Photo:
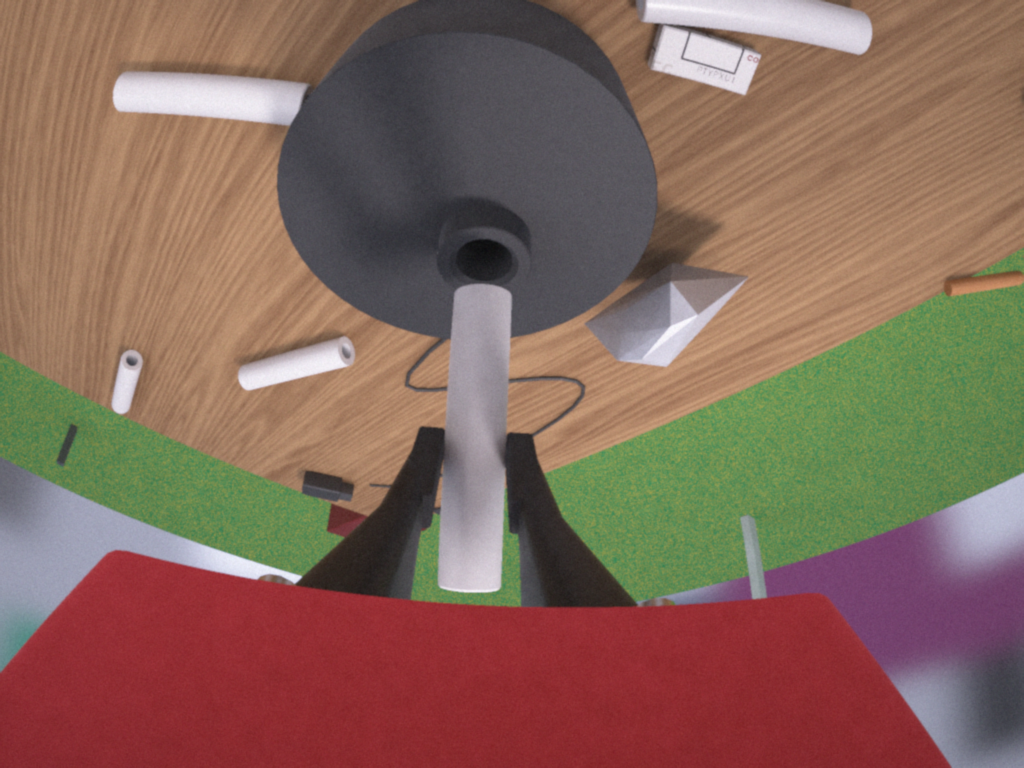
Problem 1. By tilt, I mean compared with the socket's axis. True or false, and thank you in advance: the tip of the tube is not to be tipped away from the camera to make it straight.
False
